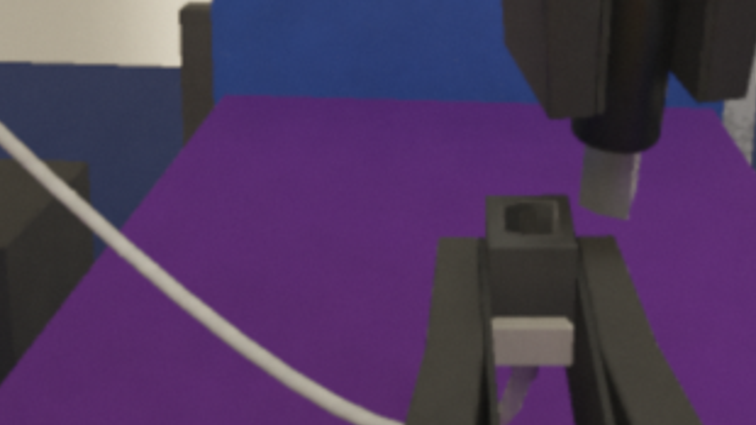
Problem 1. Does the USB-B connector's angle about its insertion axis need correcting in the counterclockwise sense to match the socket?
Yes.
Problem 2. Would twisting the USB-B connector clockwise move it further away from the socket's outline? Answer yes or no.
Yes
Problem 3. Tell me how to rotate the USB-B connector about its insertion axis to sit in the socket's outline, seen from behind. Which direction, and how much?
Counterclockwise, 17.6 degrees
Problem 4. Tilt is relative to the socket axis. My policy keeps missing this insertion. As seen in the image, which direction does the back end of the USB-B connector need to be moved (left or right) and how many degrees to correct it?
Left, 2.3 degrees
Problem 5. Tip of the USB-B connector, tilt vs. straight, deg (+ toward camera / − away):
-2.8°
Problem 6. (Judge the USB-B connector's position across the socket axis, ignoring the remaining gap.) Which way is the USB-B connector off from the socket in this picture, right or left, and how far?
Right, 11.0 mm
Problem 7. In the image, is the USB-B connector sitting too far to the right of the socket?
Yes
